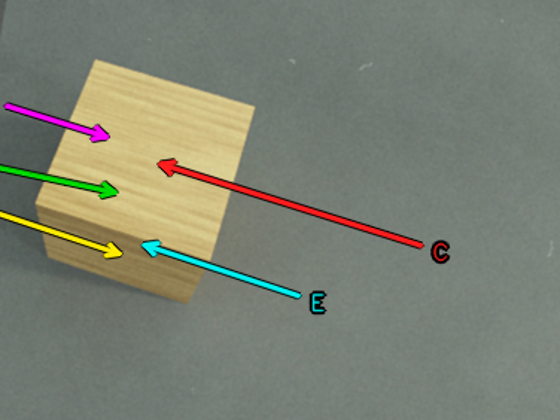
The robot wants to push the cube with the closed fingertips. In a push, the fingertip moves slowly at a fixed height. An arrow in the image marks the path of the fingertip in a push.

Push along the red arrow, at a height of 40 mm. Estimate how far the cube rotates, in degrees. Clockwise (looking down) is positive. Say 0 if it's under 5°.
0
